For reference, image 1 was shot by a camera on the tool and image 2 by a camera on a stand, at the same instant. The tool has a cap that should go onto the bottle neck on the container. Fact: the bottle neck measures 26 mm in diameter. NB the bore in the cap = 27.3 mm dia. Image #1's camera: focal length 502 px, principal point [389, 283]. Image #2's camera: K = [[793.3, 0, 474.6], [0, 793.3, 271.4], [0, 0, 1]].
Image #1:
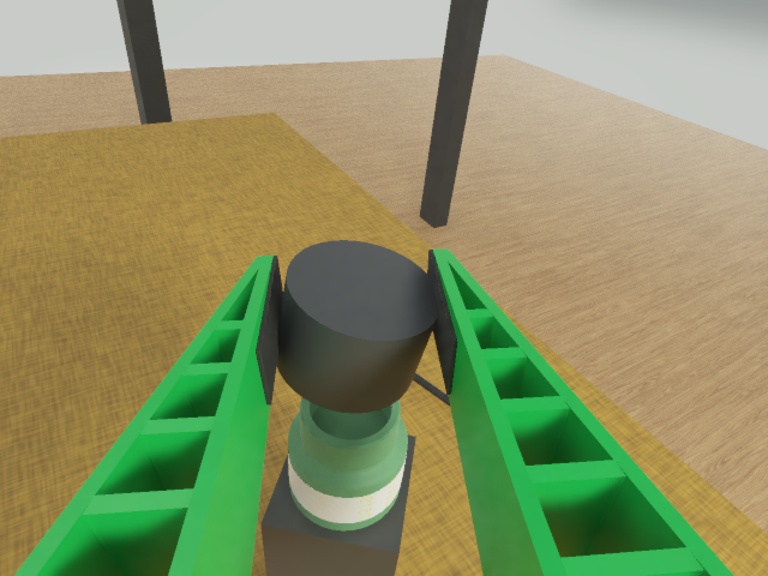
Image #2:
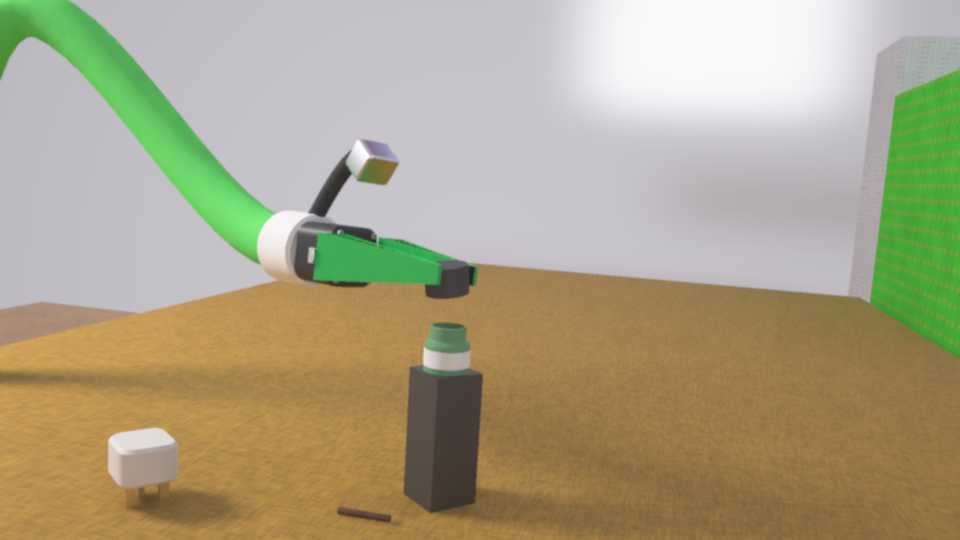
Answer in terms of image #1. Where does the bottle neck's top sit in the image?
[350, 404]

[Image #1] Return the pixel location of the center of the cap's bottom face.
[345, 356]

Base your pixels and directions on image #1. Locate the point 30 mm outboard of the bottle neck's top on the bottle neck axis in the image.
[357, 315]

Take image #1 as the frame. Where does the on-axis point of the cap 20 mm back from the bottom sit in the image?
[365, 287]

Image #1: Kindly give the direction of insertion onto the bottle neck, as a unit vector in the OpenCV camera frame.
[-0.09, 0.80, 0.59]

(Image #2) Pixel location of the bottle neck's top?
[448, 325]

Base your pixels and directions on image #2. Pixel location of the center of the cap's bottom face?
[447, 293]

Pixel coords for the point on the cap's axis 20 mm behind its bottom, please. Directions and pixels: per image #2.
[445, 265]

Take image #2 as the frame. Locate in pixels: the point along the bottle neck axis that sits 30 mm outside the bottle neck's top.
[451, 283]

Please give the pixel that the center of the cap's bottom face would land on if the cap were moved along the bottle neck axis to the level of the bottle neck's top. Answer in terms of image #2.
[445, 324]

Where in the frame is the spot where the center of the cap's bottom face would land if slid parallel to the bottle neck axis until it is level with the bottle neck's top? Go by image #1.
[341, 420]

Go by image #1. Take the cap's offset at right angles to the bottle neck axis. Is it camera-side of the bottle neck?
Yes.

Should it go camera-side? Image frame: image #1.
No.

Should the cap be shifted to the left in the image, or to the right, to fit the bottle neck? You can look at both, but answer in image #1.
It should be shifted to the right.

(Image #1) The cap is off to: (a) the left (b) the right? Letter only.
a

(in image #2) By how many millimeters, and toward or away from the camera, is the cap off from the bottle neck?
5 mm away from the camera.

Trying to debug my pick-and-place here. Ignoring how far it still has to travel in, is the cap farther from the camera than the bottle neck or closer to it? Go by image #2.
Farther

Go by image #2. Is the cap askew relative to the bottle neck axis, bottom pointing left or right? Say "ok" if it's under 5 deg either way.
Right
